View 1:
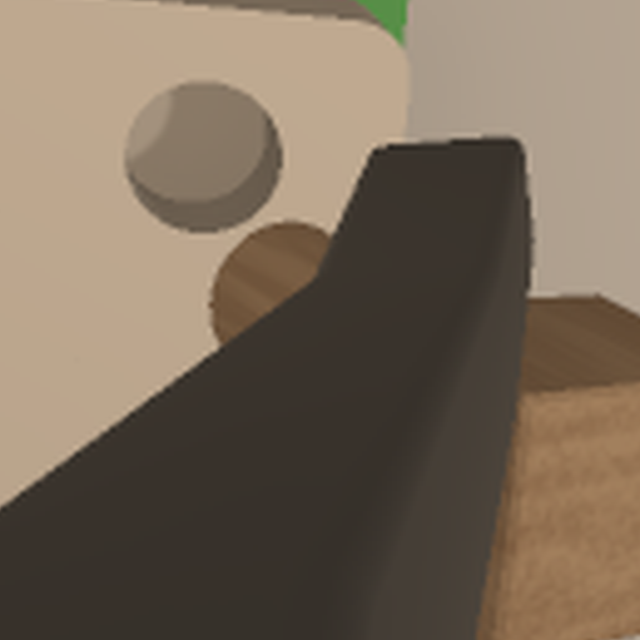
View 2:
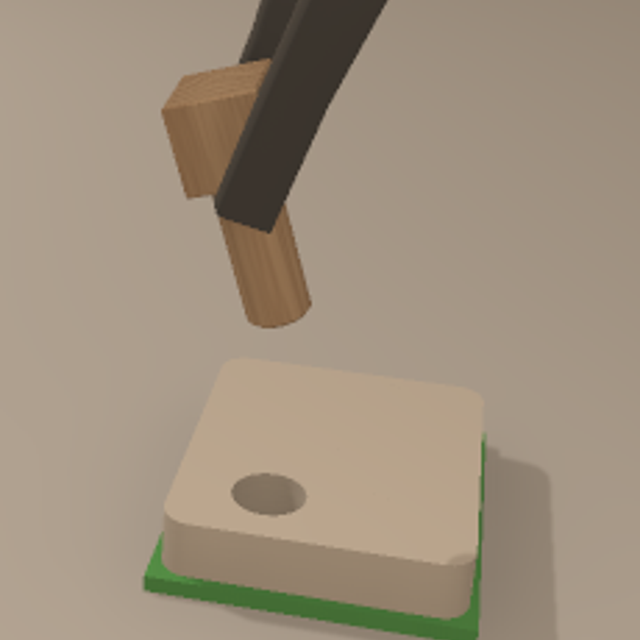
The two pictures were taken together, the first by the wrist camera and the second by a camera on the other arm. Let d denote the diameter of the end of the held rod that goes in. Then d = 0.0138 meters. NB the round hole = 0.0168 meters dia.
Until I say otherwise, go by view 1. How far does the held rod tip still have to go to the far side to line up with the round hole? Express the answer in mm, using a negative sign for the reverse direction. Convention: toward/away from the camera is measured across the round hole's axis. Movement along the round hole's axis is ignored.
1
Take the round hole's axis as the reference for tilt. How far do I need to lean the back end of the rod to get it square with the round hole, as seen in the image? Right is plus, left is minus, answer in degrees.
-17°
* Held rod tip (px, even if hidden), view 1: [278, 296]
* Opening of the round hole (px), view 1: [204, 158]
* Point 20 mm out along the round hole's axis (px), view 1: [231, 217]
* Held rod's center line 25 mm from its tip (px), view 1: [425, 389]
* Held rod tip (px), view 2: [279, 313]
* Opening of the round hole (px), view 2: [269, 494]
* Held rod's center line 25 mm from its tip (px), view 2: [250, 205]
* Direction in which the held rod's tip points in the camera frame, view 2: [0.26, 0.88, 0.40]
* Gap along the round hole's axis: 45 mm
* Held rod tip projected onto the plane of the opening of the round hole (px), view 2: [266, 496]
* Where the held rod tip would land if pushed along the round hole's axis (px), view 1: [209, 148]
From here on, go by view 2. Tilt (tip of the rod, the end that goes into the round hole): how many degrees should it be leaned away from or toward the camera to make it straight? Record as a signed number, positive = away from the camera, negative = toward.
-2°
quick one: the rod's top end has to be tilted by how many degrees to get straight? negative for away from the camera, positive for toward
-2°
